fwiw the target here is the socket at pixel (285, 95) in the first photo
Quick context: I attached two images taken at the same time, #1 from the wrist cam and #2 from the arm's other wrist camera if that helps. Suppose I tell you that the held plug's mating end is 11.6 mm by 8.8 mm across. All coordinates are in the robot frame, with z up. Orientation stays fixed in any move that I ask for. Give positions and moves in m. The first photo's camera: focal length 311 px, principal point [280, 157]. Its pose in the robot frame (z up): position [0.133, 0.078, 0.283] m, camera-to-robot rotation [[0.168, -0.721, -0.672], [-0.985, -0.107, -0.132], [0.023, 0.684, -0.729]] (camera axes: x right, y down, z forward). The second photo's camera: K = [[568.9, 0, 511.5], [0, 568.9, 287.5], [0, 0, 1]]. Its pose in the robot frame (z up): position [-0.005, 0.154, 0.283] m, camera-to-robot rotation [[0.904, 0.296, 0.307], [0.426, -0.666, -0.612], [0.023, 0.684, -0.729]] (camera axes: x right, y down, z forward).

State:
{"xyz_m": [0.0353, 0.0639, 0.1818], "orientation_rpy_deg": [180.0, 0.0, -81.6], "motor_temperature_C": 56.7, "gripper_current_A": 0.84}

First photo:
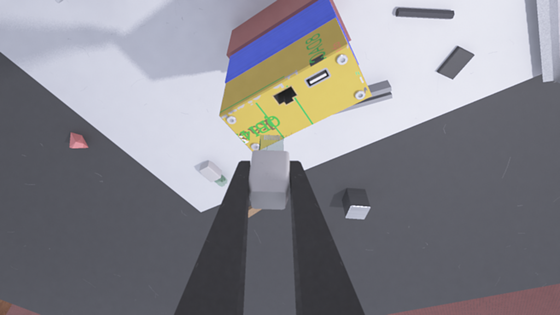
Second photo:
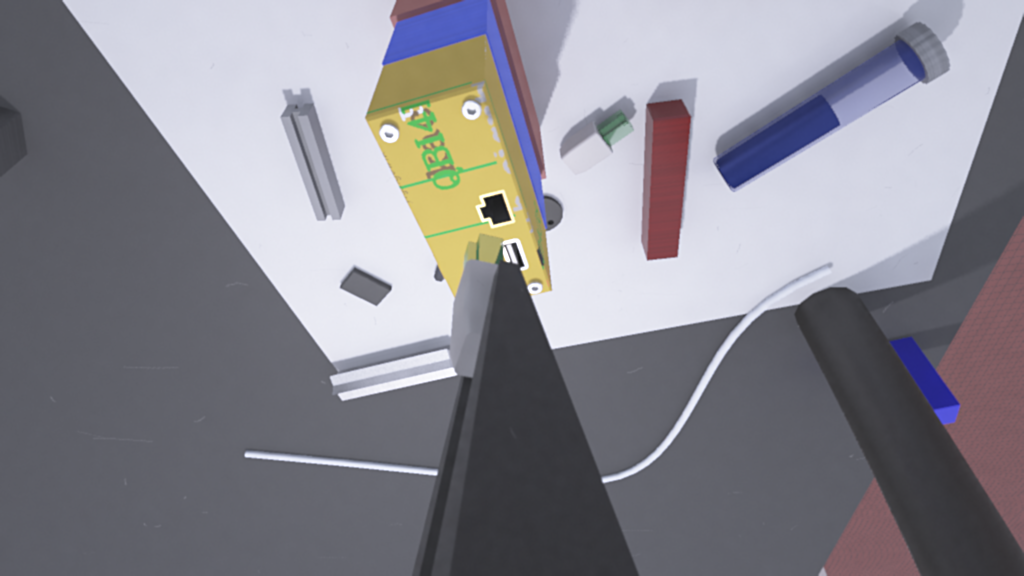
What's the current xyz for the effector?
[0.0353, 0.0639, 0.1818]

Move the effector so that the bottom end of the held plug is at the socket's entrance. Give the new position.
[0.0419, 0.0573, 0.1495]

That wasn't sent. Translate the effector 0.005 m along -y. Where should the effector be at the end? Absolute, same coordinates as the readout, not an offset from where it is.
[0.0353, 0.0589, 0.1818]
